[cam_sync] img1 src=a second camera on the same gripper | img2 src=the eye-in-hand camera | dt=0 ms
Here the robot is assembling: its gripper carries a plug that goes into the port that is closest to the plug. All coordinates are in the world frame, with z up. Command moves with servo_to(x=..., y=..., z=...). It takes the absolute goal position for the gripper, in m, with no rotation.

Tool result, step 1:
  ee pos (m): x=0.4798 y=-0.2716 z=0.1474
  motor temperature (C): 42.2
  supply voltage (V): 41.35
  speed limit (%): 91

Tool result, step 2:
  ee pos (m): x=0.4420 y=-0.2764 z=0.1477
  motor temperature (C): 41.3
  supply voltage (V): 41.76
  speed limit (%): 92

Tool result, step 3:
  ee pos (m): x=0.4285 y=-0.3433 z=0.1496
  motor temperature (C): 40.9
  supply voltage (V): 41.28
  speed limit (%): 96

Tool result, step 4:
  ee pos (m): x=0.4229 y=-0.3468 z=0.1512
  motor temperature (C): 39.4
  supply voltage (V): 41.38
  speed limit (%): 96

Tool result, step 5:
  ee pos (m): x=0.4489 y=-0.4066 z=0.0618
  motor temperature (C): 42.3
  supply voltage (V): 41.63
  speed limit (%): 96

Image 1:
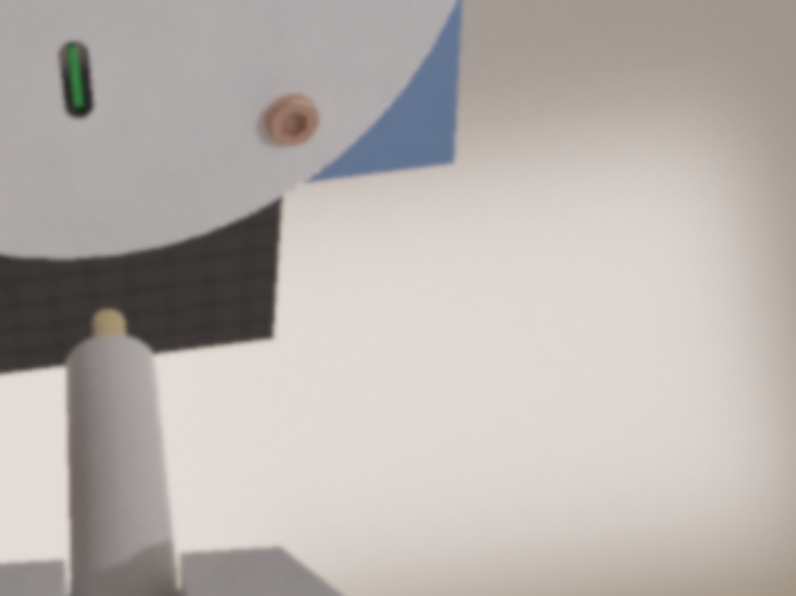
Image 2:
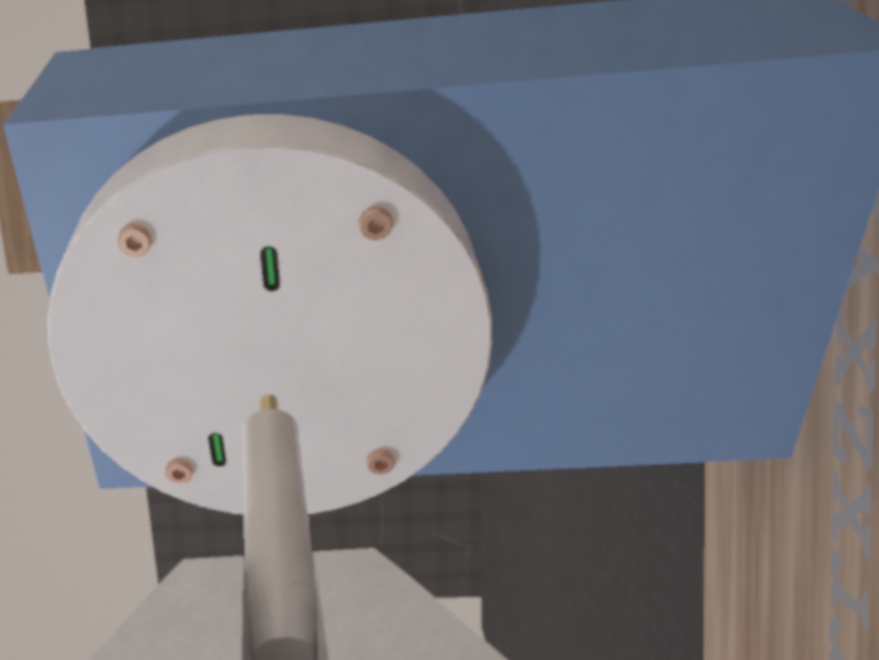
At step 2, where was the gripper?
x=0.4420 y=-0.2764 z=0.1477
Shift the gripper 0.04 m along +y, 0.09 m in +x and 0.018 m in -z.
servo_to(x=0.5389, y=-0.3666, z=0.0438)
